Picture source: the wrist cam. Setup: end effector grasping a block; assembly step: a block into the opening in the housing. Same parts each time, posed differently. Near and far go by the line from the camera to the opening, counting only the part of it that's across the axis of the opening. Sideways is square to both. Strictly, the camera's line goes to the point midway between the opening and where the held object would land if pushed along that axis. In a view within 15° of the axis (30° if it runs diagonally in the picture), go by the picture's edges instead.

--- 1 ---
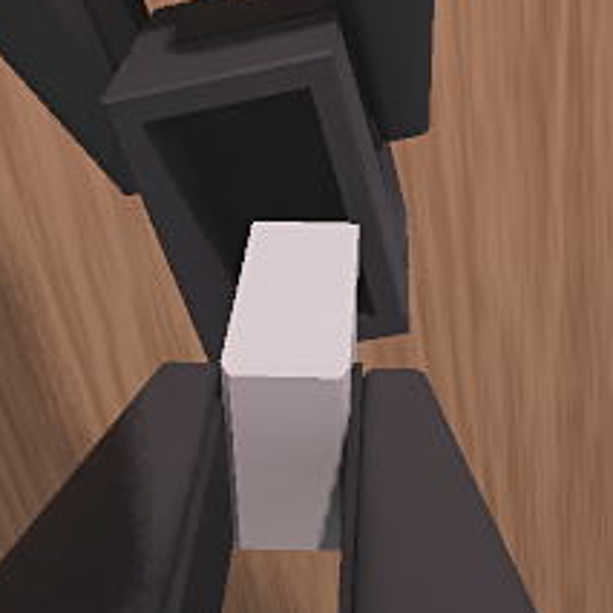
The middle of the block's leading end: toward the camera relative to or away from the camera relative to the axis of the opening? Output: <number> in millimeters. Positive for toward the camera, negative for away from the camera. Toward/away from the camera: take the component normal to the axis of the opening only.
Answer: -4.1
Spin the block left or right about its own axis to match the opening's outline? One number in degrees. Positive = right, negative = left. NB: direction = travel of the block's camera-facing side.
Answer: -15
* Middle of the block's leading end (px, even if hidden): (307, 307)
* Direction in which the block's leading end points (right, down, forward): [0.01, -0.55, 0.83]

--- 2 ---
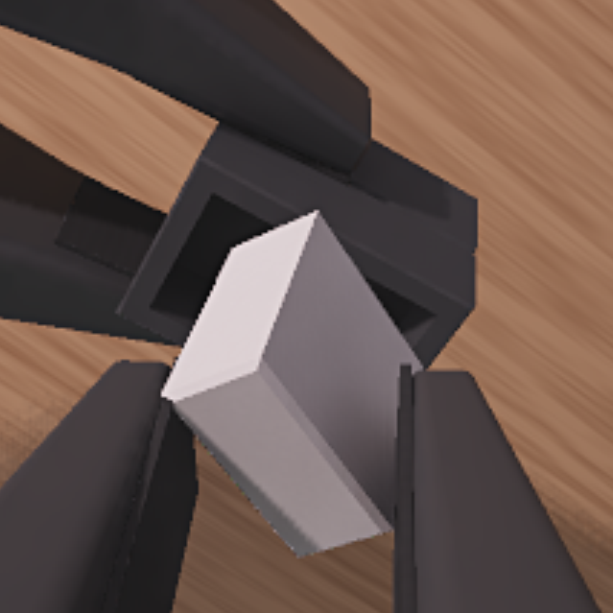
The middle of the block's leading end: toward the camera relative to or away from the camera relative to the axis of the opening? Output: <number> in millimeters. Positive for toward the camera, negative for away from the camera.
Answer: 8.4
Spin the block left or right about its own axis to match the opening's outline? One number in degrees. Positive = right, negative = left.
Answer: -30
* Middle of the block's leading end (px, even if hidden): (331, 305)
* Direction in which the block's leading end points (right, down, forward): [0.15, -0.57, 0.81]

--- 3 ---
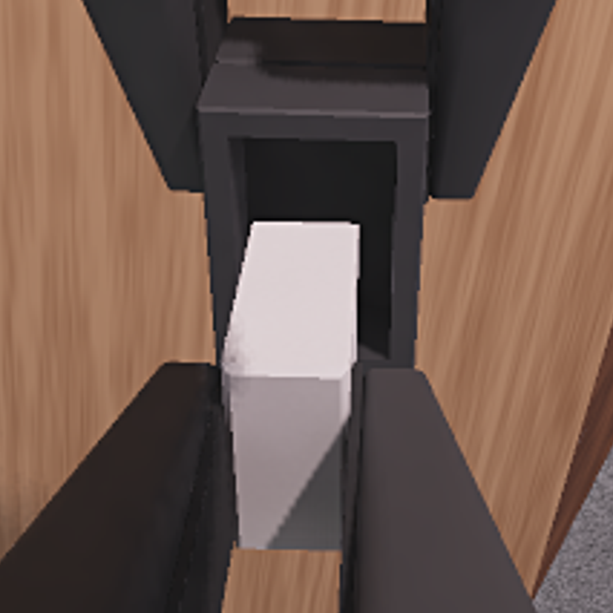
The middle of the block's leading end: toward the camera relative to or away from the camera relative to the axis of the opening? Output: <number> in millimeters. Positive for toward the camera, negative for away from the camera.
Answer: 0.0
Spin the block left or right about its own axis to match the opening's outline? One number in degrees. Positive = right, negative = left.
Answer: 0
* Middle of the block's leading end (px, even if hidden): (307, 307)
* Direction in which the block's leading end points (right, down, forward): [0.01, -0.55, 0.83]

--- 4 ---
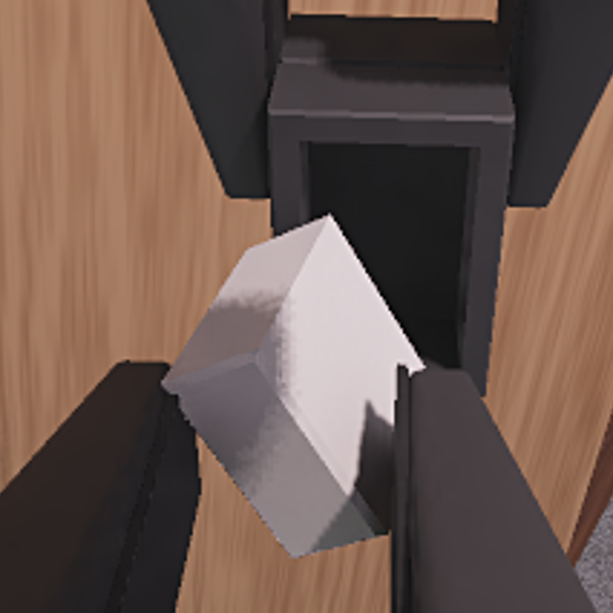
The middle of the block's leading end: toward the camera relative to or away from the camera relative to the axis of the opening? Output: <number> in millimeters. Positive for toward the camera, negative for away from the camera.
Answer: -3.0
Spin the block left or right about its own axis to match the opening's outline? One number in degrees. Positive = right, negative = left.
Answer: 31
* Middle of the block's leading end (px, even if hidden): (342, 312)
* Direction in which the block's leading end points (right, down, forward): [0.21, -0.53, 0.82]

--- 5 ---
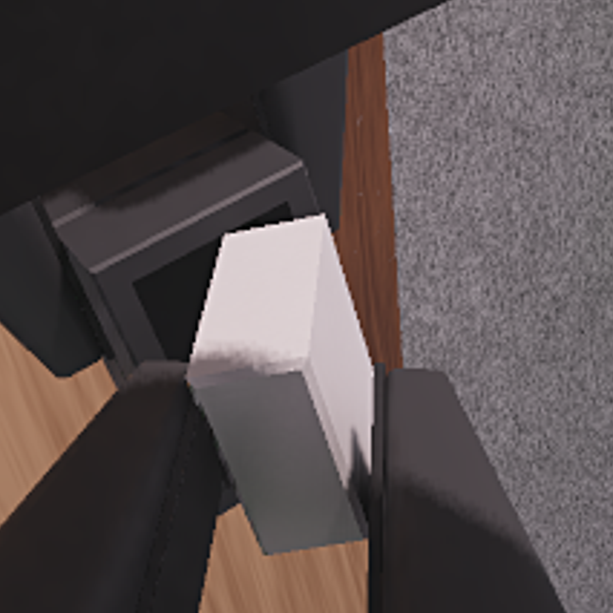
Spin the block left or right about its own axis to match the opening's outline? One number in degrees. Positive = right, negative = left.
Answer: 0
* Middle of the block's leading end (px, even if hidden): (304, 307)
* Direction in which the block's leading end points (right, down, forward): [0.01, -0.55, 0.83]
